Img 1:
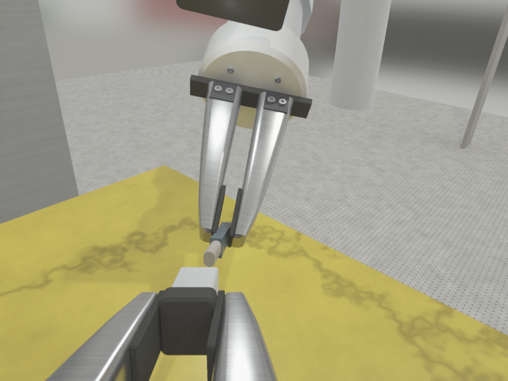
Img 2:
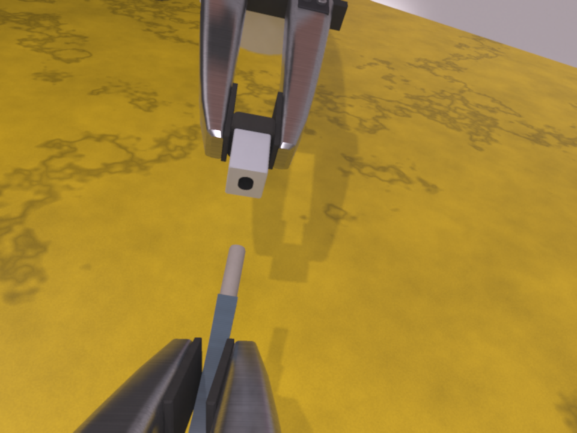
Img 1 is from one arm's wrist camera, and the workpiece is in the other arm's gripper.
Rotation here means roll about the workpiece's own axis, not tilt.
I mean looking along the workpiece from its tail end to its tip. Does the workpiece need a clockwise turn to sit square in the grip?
no
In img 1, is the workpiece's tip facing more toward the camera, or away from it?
toward
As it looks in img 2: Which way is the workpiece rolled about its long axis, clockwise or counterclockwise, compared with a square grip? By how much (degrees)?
8° clockwise
